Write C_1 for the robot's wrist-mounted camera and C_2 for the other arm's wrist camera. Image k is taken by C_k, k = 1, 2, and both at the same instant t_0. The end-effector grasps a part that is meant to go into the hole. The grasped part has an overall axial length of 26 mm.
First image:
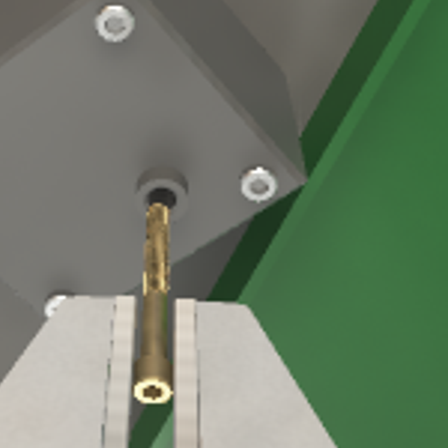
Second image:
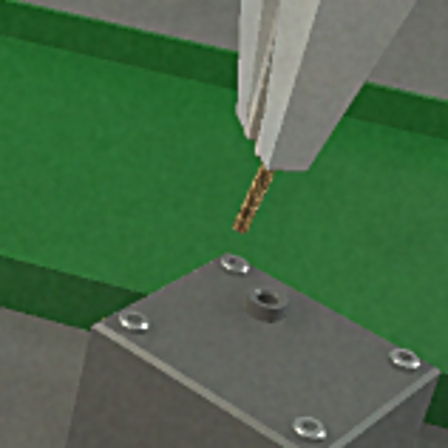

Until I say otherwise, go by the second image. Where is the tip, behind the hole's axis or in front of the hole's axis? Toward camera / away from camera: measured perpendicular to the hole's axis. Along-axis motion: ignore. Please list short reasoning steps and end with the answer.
The second image: tip at (239, 229), hole at (267, 296)
The first image: tip at (158, 211), hole at (161, 201)
Let g be the gap along the axis, d the offset away from the second image's camera, and s the offset to the right in the second image
s ≈ -8.5 mm
In the second image it looks 10.8 mm out along the axis: 0.86 g + 0.52 d + 0.01 s = 10.8
In the first image it looks -0.5 mm across the axis (right is positive): 0.91 d - 0.4 s = -0.5
Solving: g = 15.2 mm, d = -4.3 mm
Final answer: In front
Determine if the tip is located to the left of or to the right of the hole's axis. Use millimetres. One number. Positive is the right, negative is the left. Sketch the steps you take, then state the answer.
Tip at (239, 229), hole at (267, 296)
Gap along the axis ≈ 15.3 mm
Pushed straight in, it lands at (222, 295)
Its miss has a component of 44.6 px to the left
Scale that way ≈ 5.24 px/mm
Offset = 44.6 / 5.24 = 8.5 mm
Final answer: -8.5
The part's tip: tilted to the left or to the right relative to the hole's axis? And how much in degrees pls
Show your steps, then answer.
Tip at (239, 229)
10 mm back along its center line: (260, 185)
If it were straight, that would be at (251, 184)
The difference has a component of 8.5 px to the right
At about 5.47 px/mm, that's 8.5 / 5.47 = 1.6 mm
Its rear end leans asin(1.6 / 10) = 9° that way, so its tip points to the left
Final answer: Left, 9 degrees
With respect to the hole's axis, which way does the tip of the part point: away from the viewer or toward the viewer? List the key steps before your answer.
If it were straight, the part would be seen about 61° from end-on
It's seen about 65° from end-on
Its rear end leans 65 - 61 = 4° away from the viewer, so its tip points toward the viewer
Final answer: Toward
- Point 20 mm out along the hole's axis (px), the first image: (159, 294)
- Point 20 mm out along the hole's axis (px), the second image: (292, 210)
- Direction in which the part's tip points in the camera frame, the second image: [-0.29, 0.84, 0.46]
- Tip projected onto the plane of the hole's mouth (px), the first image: (160, 147)
